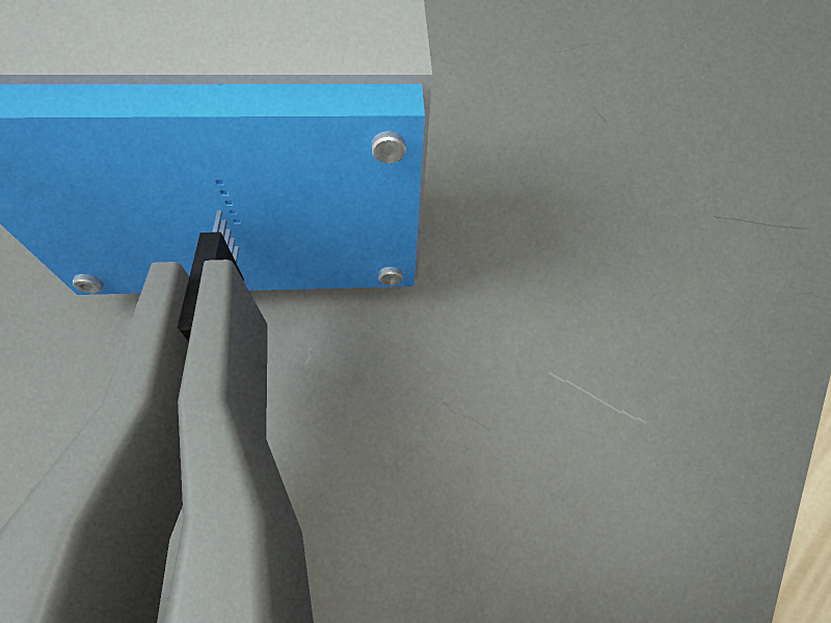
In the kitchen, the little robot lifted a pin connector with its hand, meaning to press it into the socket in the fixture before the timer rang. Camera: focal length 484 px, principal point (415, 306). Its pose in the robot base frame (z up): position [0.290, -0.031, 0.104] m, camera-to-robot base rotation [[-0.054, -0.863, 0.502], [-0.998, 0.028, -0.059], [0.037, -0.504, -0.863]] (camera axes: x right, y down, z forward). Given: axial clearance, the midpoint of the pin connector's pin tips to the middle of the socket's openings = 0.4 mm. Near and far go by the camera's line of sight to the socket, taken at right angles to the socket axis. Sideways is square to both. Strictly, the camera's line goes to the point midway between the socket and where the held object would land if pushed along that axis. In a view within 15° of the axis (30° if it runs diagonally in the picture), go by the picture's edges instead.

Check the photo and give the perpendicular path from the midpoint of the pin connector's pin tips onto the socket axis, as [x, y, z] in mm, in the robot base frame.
[0.0, -2.0, 7.1]
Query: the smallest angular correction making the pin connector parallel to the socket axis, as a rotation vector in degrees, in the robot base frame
[0, -2, 0]
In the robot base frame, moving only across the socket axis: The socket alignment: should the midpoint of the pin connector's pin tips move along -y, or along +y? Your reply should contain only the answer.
-y
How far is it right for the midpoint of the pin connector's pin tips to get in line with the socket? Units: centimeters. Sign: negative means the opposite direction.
-0.09
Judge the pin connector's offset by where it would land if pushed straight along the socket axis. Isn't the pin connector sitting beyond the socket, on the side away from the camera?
Yes
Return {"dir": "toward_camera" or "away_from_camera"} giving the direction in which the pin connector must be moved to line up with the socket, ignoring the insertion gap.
{"dir": "toward_camera"}
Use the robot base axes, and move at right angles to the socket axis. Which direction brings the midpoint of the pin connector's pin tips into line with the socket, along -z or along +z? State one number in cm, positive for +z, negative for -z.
0.71
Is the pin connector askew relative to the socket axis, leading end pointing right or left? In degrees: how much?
1° right
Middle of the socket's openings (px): (228, 203)
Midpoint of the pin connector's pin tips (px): (228, 230)
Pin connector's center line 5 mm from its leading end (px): (224, 250)
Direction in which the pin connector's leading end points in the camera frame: [-0.06, -0.84, 0.54]
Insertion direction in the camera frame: [-0.05, -0.86, 0.50]
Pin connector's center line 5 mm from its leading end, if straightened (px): (225, 251)
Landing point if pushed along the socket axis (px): (229, 228)
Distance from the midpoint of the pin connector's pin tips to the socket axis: 0.74 cm
